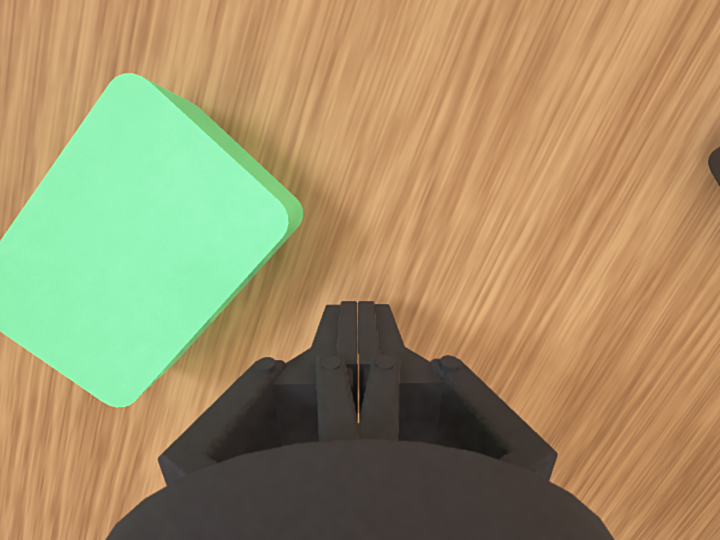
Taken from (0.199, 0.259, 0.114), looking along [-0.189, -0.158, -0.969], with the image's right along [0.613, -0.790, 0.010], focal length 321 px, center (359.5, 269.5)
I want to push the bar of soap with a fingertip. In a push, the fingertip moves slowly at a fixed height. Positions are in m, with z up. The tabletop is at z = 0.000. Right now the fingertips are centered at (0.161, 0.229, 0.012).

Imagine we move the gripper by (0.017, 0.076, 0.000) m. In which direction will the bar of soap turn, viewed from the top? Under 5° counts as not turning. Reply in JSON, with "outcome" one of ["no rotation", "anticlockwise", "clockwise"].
{"outcome": "anticlockwise"}
